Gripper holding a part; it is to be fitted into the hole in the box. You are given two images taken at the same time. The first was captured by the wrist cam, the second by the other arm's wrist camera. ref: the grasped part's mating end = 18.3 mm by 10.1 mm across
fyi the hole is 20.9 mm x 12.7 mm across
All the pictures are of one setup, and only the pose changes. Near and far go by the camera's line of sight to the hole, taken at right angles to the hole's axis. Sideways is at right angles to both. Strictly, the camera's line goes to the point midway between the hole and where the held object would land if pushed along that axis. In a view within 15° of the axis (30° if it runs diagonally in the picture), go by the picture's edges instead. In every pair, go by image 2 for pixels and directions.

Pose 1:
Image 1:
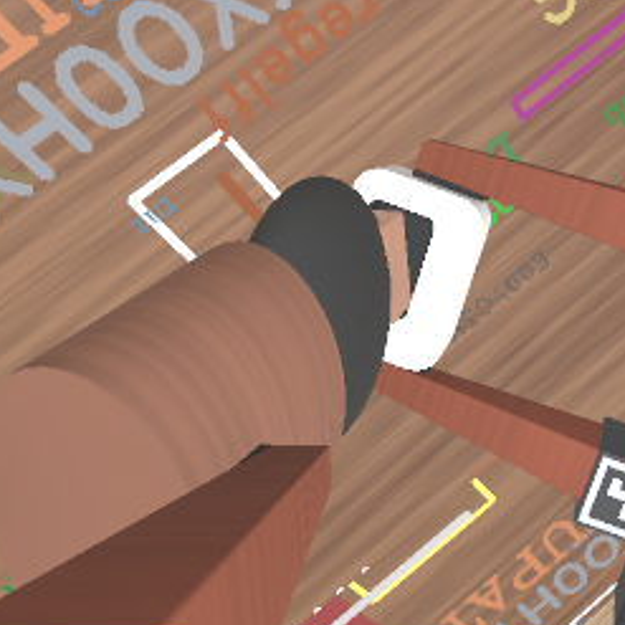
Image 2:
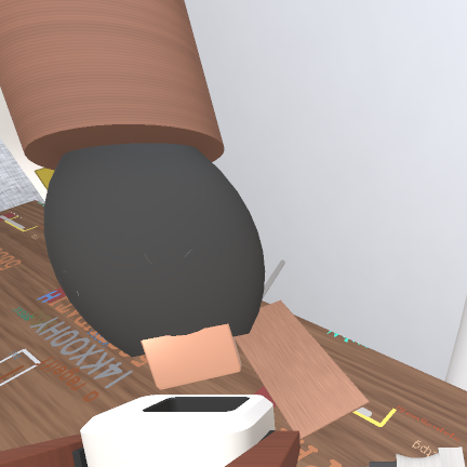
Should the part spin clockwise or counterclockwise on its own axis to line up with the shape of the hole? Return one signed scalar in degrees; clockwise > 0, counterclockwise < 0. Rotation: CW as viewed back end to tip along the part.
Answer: 20

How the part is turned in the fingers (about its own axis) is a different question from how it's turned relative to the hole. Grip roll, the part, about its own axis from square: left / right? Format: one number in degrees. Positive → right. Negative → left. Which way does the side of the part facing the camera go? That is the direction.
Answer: 0

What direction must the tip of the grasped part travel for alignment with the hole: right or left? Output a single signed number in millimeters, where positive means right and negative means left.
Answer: -1.7
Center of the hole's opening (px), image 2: (199, 403)

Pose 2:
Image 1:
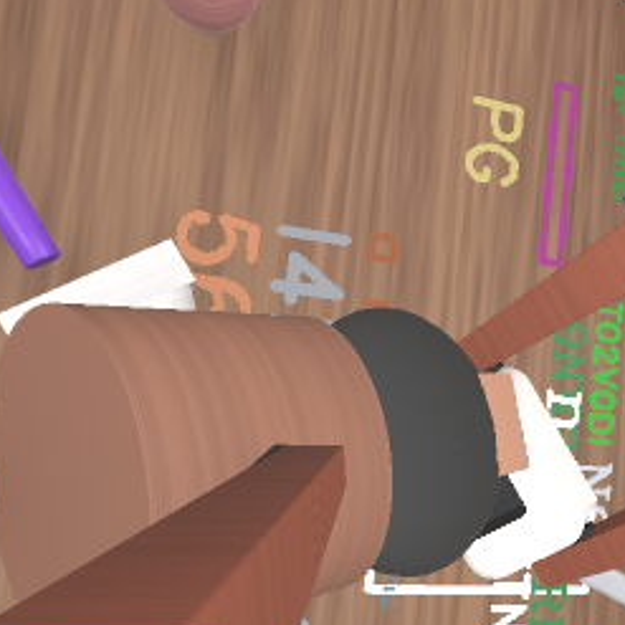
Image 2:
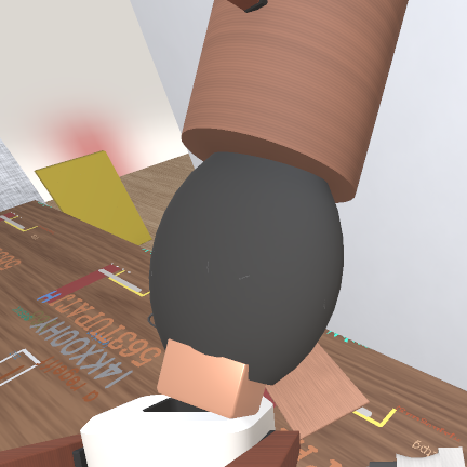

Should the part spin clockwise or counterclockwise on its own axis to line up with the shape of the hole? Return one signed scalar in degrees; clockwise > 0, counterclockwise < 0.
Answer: -13

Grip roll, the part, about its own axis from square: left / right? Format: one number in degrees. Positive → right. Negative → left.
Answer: 13

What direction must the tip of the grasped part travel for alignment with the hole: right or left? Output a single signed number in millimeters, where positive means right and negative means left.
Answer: -2.0

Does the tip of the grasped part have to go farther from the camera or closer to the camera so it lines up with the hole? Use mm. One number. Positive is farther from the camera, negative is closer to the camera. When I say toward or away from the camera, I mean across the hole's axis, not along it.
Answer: 13.7
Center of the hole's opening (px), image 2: (199, 403)
